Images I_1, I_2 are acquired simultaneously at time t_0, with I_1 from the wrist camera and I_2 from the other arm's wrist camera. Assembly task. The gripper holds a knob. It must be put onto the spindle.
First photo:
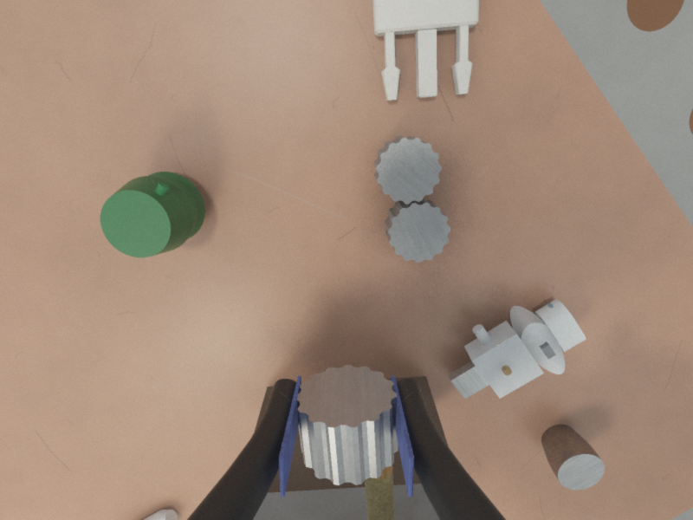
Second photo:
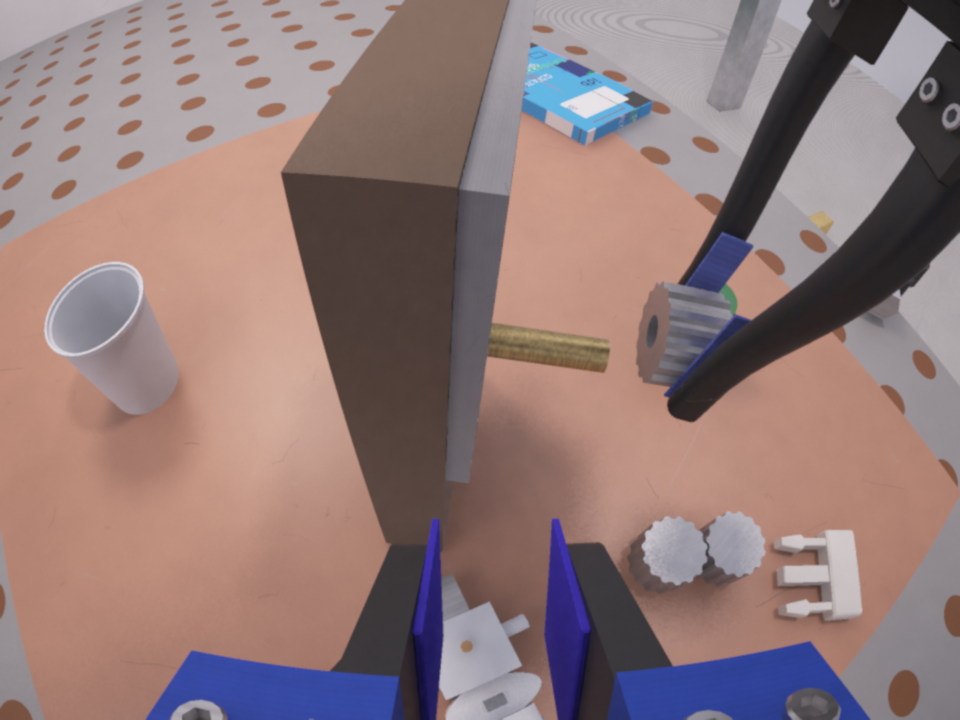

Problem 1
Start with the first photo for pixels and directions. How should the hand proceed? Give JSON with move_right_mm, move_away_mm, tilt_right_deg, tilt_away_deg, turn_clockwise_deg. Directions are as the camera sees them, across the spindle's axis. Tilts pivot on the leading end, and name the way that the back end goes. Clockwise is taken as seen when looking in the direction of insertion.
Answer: {"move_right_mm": 7.8, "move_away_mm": 3.3, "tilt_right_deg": -1, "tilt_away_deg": -1, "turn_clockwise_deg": 0}
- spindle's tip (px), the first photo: (378, 467)
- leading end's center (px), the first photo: (349, 445)
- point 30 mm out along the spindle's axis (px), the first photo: (372, 384)
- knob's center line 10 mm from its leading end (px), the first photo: (347, 416)
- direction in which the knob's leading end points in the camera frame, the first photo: [0.06, 0.95, 0.31]
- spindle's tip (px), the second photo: (605, 356)
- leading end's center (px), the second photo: (652, 331)
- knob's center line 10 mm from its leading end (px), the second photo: (686, 338)
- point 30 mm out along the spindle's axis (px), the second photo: (710, 372)
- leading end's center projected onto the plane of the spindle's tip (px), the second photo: (608, 324)
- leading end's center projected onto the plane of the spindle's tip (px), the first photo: (352, 478)
